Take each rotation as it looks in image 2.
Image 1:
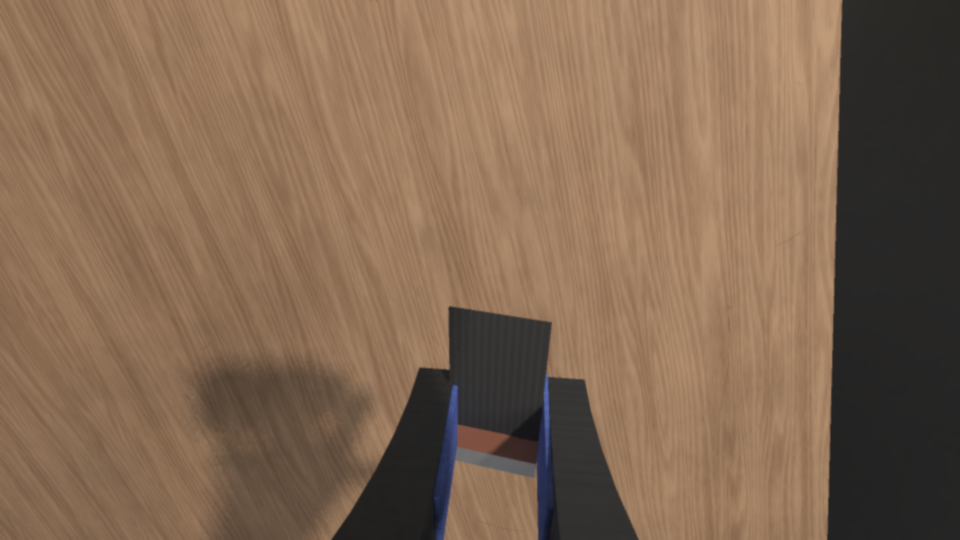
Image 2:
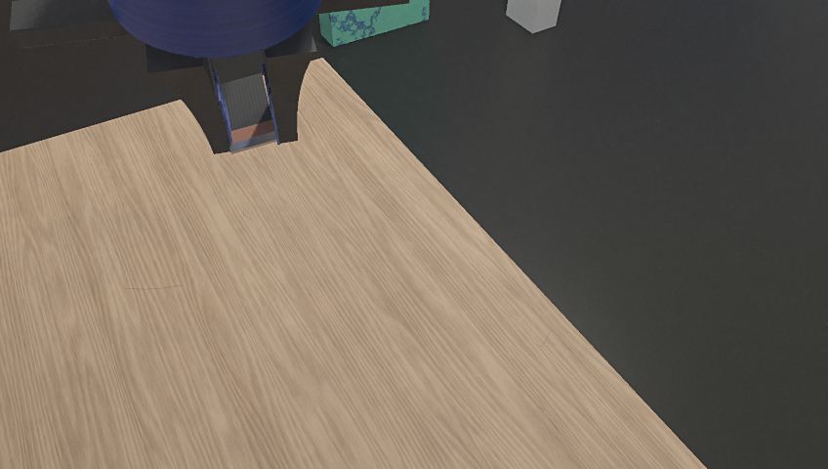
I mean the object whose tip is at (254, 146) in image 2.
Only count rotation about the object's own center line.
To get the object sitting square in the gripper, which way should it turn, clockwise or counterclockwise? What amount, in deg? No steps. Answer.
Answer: 9 degrees clockwise
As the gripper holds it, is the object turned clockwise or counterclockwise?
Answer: Counterclockwise
